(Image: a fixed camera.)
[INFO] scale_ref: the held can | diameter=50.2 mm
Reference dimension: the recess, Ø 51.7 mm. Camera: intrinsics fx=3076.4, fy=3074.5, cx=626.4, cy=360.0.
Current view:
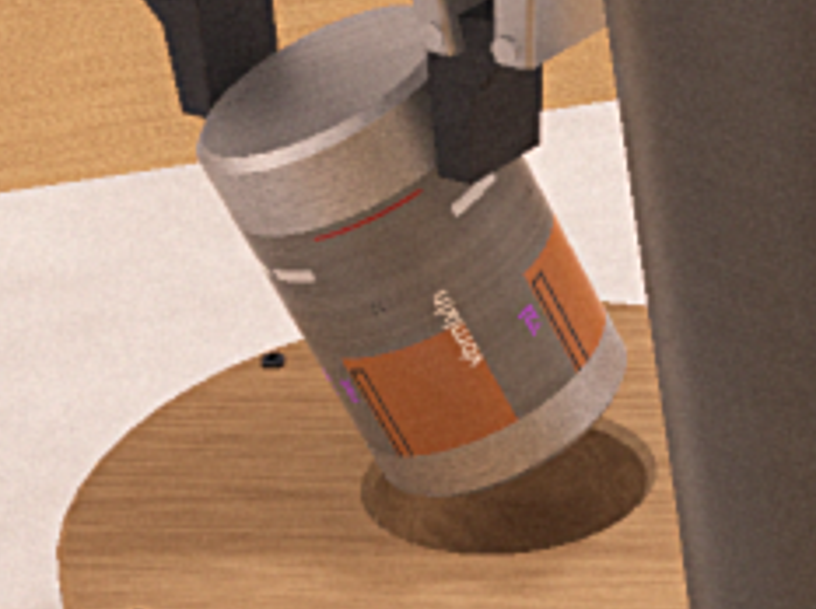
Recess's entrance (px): [508, 477]
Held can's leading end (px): [507, 415]
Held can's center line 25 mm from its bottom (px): [447, 308]
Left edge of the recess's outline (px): [370, 491]
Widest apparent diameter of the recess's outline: 276 px
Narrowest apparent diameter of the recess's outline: 136 px
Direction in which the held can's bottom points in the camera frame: [0.42, 0.78, 0.47]
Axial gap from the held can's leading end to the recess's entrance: 13.5 mm
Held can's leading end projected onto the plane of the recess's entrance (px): [513, 479]
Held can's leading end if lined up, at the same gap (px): [502, 414]
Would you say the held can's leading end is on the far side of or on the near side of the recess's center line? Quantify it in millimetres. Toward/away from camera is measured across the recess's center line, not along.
0.7 mm to the near side
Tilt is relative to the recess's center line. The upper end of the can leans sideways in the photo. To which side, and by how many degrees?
Left, 21°
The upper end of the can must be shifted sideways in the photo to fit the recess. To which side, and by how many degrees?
Right, 21°
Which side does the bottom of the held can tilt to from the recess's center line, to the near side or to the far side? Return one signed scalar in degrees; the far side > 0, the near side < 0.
1
